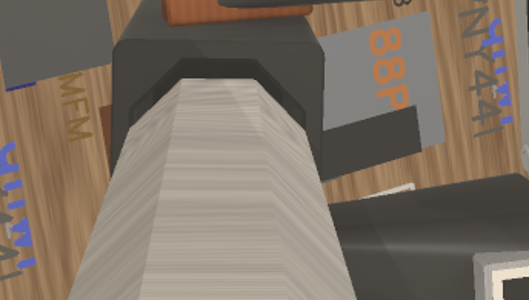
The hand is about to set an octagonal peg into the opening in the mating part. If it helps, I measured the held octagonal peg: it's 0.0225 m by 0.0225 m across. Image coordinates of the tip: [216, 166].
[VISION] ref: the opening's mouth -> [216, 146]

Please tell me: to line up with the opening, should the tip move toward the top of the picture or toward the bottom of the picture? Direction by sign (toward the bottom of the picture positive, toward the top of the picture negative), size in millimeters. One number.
0
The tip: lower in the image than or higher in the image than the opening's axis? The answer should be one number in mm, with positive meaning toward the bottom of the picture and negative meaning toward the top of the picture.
0
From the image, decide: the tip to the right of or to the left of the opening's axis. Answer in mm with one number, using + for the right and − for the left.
0
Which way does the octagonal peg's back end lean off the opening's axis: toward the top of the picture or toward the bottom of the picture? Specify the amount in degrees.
0°
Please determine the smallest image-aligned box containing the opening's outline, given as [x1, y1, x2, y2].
[132, 62, 301, 228]
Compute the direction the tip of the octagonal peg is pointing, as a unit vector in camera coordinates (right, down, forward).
[-0.06, -0.05, 1.00]
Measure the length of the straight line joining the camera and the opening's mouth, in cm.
17.6 cm
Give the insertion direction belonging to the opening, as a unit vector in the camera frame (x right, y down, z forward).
[-0.06, -0.05, 1.00]
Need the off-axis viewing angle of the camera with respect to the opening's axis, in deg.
13
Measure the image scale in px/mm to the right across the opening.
7.3
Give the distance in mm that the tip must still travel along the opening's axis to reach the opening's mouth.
Hard to tell from nearly end-on: about 6 to 25 mm. A look from the side would settle it.
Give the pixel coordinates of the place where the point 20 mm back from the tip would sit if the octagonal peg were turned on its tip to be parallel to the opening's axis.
[215, 208]
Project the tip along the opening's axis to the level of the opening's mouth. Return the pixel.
[217, 145]
